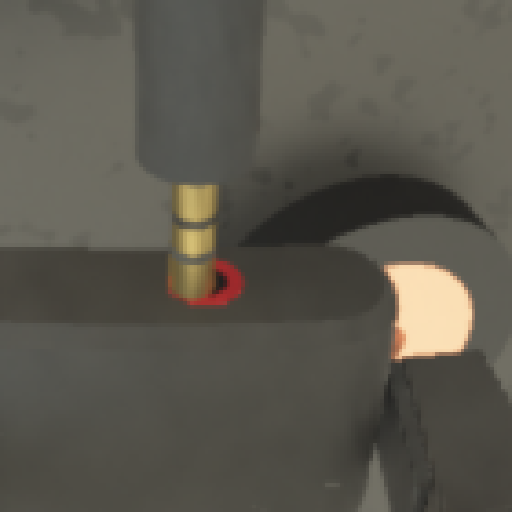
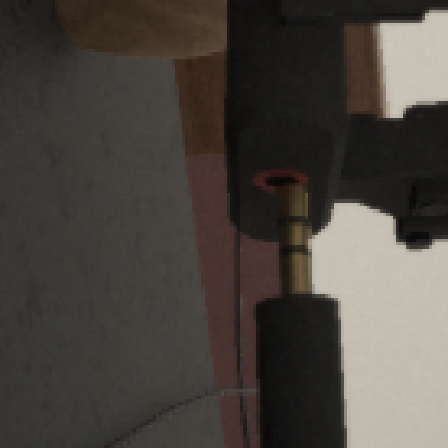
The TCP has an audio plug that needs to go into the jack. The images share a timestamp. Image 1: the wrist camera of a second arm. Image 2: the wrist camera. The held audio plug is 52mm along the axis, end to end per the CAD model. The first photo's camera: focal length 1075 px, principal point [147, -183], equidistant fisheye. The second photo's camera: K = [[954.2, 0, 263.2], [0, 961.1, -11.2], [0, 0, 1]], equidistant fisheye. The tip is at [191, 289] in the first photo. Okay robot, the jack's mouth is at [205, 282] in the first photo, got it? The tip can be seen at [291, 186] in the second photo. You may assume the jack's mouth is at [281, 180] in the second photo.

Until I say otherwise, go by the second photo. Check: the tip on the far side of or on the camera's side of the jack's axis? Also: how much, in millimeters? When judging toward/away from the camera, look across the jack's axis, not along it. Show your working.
The second photo: tip at [291, 186], jack at [281, 180]
The first photo: tip at [191, 289], jack at [205, 282]
Let g be the gap along the axis, d the offset away from the second photo's camera, and s the offset to the right in the second photo
s ≈ 1.2 mm
In the second photo it looks 0.6 mm out along the axis: 0.92 g + 0.4 d = 0.6
In the first photo it looks -1.1 mm across the axis (right is positive): -1.0 d + 0.1 s = -1.1
Solving: g = 0.1 mm, d = 1.2 mm
So: Far side, 1.2 mm
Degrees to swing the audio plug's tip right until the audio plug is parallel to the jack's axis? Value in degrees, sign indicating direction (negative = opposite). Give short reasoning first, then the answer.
Tip at [291, 186]
20 mm back along its center line: [299, 359]
If it were straight, that would be at [292, 359]
The difference has a component of 7.0 px right
At about 9.53 px/mm, that's 7.0 / 9.53 = 0.7 mm
Its back end leans asin(0.7 / 20) = 2° that way, so its tip points left
So: 2
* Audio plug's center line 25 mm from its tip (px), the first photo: [199, 21]
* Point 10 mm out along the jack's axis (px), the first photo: [208, 183]
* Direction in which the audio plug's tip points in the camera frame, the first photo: [0.00, 0.96, 0.29]
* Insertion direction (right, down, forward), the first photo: [0.00, 0.97, 0.25]
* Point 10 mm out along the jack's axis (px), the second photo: [281, 265]
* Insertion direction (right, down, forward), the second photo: [0.01, -0.82, 0.57]
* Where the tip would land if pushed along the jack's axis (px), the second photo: [291, 184]
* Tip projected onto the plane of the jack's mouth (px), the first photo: [191, 291]
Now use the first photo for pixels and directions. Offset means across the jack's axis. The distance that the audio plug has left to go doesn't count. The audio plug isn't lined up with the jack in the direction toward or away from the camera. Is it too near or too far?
Too near
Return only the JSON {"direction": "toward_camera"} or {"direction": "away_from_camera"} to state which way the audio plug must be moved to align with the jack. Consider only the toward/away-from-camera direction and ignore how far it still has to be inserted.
{"direction": "away_from_camera"}
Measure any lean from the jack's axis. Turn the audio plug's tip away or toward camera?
toward
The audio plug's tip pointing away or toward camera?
away
